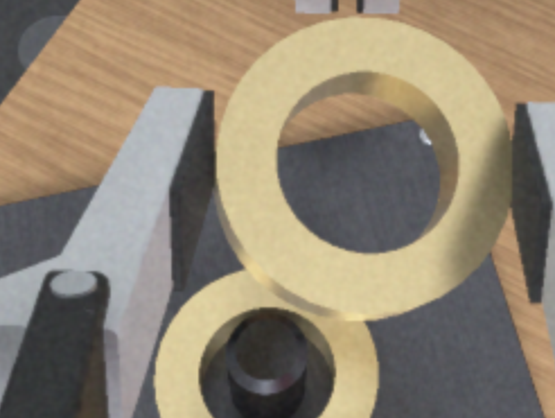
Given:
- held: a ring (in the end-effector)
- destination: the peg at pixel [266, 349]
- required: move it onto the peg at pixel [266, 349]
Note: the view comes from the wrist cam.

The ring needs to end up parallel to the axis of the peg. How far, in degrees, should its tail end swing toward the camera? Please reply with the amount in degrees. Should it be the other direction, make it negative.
-13
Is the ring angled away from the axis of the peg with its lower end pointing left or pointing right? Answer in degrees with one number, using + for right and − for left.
-6
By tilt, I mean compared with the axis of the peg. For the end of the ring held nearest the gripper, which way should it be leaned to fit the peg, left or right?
left
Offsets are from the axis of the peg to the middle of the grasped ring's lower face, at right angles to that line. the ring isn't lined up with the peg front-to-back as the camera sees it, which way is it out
back, away from the camera
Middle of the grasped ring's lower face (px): (355,177)
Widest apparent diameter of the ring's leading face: 282 px
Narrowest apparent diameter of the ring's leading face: 272 px
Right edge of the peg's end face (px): (297,351)
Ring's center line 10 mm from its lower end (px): (365,165)
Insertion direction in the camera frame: [-0.08, 0.47, 0.88]
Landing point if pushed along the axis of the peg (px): (341,279)
